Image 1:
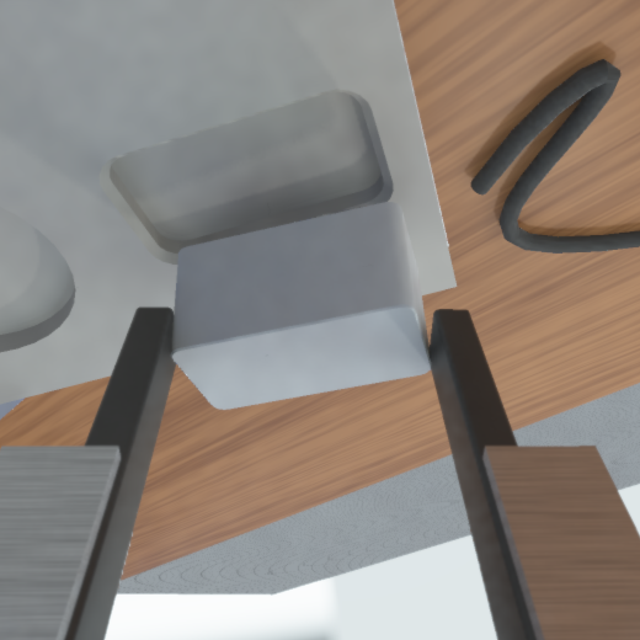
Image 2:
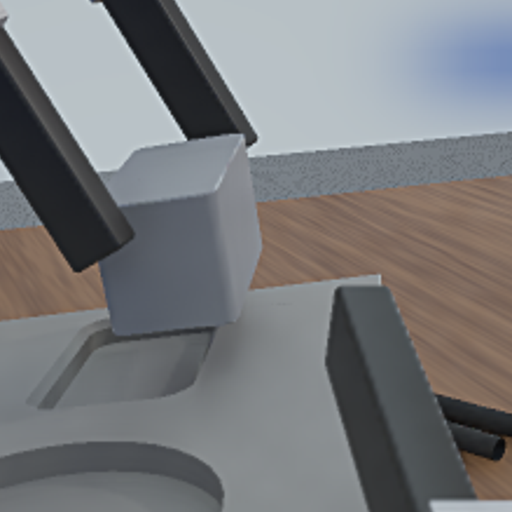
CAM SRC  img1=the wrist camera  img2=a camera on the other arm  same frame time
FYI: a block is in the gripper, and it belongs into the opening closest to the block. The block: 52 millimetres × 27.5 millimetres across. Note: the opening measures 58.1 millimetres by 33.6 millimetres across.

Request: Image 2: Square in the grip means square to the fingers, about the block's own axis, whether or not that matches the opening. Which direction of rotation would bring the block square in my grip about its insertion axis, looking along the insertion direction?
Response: Clockwise

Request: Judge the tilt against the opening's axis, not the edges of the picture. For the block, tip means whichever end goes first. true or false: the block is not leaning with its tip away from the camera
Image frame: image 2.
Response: false

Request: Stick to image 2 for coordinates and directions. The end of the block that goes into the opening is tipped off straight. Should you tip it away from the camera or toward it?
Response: toward

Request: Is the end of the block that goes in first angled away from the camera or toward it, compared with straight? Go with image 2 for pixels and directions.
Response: away

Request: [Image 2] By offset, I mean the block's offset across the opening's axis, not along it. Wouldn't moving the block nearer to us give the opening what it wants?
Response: Yes

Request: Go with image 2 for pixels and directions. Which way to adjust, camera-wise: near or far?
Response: Near.

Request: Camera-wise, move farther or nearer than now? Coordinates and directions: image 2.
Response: Nearer

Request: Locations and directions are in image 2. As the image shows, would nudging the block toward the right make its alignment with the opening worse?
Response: Yes

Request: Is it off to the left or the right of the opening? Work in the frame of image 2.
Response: right
